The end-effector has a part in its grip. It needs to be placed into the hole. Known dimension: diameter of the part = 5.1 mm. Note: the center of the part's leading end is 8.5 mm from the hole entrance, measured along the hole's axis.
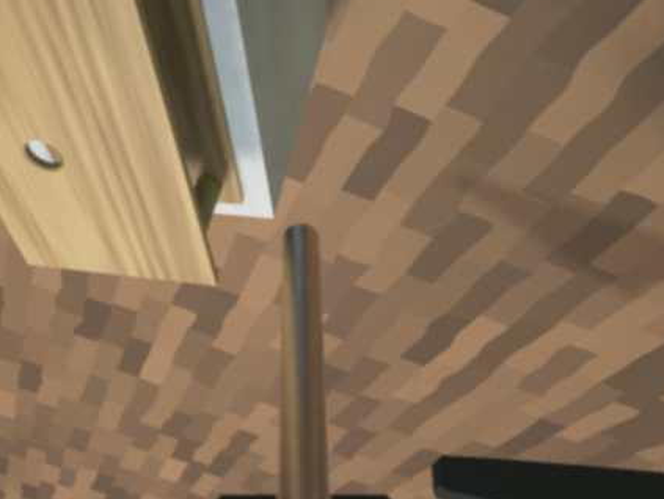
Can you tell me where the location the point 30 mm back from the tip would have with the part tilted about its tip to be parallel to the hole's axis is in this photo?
(251, 437)
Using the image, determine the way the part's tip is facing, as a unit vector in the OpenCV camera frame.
[0.03, -0.61, 0.79]
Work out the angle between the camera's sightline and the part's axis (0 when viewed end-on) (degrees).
38.4°
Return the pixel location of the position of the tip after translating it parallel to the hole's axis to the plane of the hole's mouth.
(312, 193)
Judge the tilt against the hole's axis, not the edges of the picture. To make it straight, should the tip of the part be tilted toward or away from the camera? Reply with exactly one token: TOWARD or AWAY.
TOWARD
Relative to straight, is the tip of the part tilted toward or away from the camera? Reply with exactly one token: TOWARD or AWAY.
AWAY
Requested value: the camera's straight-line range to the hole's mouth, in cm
12.7 cm
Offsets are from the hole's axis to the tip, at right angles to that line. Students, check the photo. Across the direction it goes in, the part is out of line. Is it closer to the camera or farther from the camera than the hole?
Closer
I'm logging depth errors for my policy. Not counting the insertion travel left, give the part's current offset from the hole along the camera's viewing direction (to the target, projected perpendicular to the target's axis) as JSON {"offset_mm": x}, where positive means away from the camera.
{"offset_mm": -15.8}
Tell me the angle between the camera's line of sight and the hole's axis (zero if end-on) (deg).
53.8°
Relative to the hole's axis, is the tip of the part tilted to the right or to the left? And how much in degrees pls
left, 5.4°
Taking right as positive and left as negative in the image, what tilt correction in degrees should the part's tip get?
5.4°
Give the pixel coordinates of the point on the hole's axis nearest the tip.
(21, 196)
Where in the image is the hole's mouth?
(43, 156)
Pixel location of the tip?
(301, 238)
